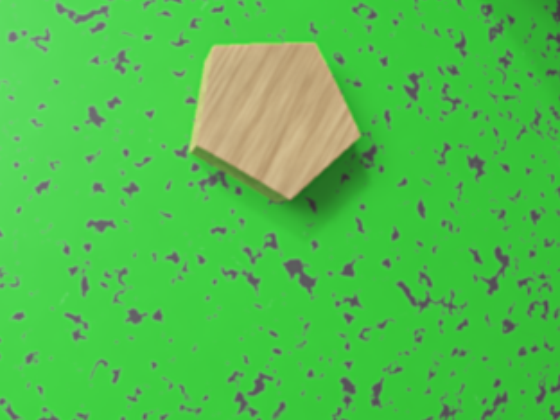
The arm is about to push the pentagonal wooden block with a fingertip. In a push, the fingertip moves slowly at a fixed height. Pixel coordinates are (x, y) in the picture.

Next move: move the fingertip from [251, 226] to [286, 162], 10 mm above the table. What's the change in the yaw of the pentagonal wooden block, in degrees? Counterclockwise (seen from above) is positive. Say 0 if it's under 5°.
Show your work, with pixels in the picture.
In the picture, it goes mostly up.
The center of mass is at [270, 116].
The push's line passes right of the center of mass.
Pushing up, right of the center of mass, turns it counterclockwise.
Answer: 24
